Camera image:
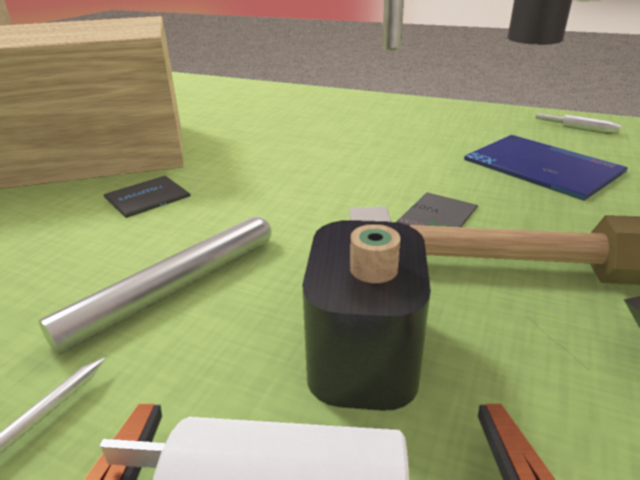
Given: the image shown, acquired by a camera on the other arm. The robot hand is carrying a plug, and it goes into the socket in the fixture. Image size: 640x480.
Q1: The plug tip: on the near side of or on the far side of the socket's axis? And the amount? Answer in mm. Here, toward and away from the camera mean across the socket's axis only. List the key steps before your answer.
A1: Lower end at (391, 48), socket at (375, 237)
Gap along the axis ≈ 47.9 mm
Pushed straight in, it lands at (380, 244)
Its miss has a component of 7.3 px to the near side
Scale that way ≈ 2.04 px/mm
Offset = 7.3 / 2.04 = 3.6 mm
Final answer: 3.6 mm to the near side

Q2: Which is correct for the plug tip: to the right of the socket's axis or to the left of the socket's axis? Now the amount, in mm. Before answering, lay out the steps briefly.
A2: Lower end at (391, 48), socket at (375, 237)
Gap along the axis ≈ 47.9 mm
Pushed straight in, it lands at (380, 244)
Its miss has a component of 5.9 px right
Scale that way ≈ 3.87 px/mm
Offset = 5.9 / 3.87 = 1.5 mm
Final answer: 1.5 mm right

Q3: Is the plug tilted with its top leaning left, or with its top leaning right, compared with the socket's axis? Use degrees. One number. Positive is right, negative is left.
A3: 0
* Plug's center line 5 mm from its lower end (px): (392, 22)
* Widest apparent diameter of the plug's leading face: 14 px
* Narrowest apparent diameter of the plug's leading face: 3 px
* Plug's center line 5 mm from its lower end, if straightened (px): (392, 22)
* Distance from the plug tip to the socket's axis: 3.9 mm
